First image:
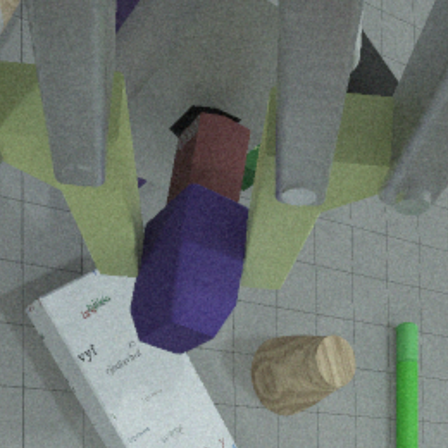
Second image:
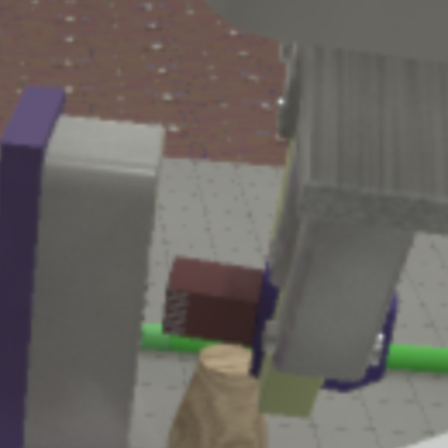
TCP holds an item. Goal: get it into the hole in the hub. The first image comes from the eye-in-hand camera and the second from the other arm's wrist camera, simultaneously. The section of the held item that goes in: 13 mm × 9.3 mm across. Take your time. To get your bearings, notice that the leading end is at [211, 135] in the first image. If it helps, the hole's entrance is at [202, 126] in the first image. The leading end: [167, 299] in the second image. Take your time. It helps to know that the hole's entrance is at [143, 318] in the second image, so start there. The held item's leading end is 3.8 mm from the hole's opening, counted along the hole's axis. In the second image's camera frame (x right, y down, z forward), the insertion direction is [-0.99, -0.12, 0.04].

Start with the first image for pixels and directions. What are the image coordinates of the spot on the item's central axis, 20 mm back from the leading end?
[193, 234]

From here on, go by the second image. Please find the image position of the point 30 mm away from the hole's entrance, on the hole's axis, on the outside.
[309, 337]

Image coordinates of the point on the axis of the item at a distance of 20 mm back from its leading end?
[278, 317]

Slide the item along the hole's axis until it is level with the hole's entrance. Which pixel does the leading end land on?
[146, 296]

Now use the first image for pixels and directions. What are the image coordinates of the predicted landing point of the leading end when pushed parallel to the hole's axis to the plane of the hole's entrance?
[213, 115]

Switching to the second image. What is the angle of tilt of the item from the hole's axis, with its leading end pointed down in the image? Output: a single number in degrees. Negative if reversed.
-2

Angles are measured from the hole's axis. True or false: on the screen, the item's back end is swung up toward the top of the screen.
False

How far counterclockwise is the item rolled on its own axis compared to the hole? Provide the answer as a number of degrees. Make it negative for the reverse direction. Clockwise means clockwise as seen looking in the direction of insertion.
2

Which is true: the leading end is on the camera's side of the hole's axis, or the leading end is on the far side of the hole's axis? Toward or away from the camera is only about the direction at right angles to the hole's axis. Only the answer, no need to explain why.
Camera's side

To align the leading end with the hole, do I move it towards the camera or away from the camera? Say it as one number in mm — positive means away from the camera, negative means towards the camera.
2.0

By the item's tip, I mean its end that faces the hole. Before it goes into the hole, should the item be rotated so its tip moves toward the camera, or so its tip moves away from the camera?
It should be rotated so its tip moves toward the camera.

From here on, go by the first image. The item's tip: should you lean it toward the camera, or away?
toward

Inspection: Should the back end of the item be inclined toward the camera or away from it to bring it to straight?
The back end should be inclined 3° away from the camera.

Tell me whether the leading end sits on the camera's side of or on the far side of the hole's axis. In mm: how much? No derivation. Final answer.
3.9 mm to the camera's side

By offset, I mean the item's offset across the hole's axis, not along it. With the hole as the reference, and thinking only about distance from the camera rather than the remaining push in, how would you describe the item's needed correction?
Further from the camera
